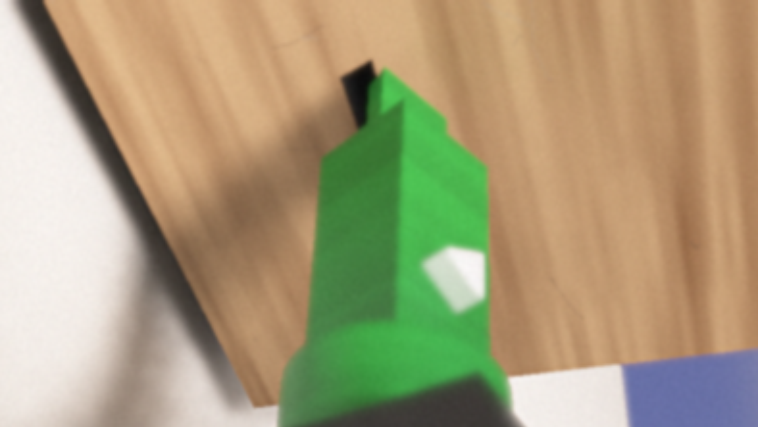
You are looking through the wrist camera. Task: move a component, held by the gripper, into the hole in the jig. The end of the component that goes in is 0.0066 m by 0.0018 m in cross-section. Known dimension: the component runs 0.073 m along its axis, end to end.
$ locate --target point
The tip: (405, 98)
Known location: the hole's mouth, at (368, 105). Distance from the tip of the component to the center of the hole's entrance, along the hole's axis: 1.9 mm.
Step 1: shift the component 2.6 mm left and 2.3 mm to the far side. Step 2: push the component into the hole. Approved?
Not yet. Swing the component's rear end 3° left, pivoting on its tip. Turn it 27° clockwise, as seen from its rear end. Then make that move, and slide it straight in.
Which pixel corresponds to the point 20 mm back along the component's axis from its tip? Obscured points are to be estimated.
(398, 309)
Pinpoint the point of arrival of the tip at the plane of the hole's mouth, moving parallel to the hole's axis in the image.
(407, 81)
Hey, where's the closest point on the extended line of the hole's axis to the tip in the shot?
(365, 122)
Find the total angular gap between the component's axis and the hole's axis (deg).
3°
